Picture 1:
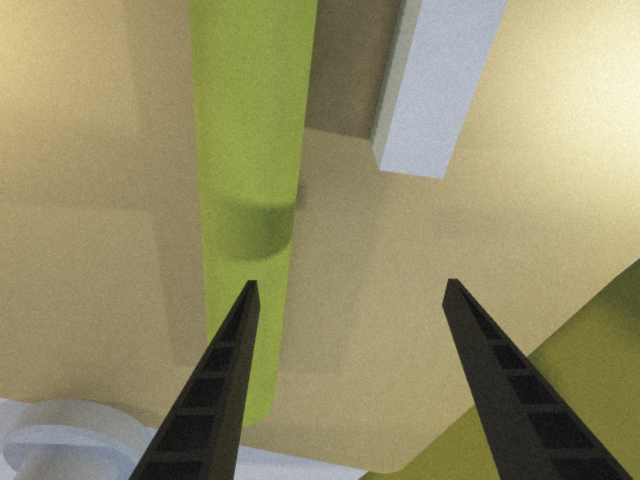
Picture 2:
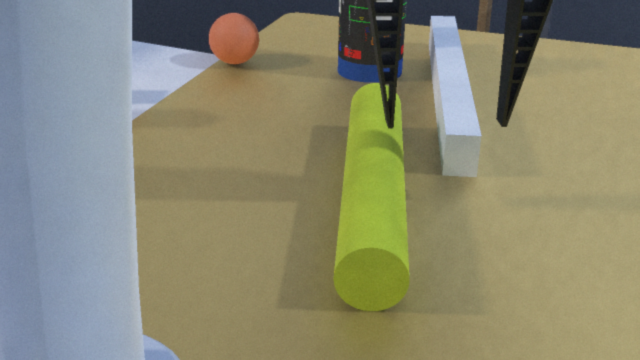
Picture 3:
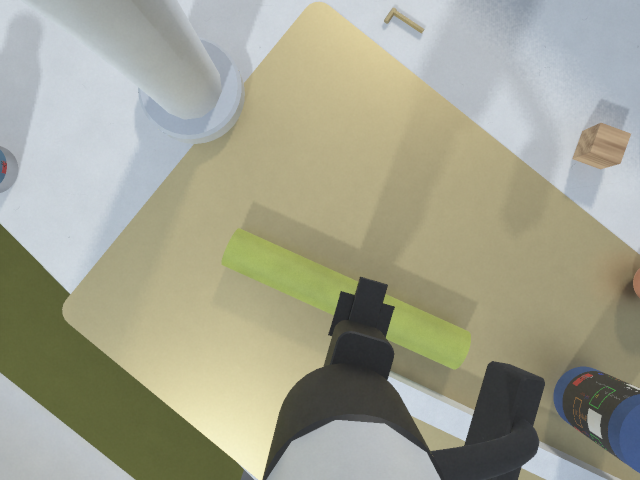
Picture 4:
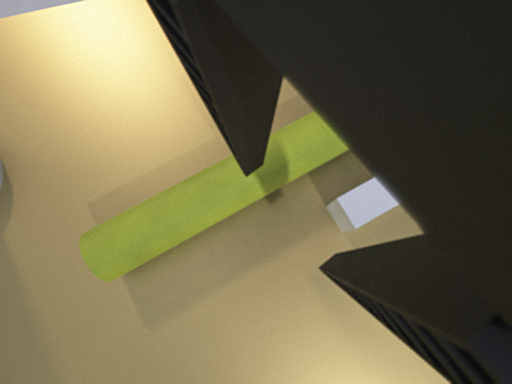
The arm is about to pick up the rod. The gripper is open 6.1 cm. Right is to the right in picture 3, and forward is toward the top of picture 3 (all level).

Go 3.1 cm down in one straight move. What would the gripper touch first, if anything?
The rod
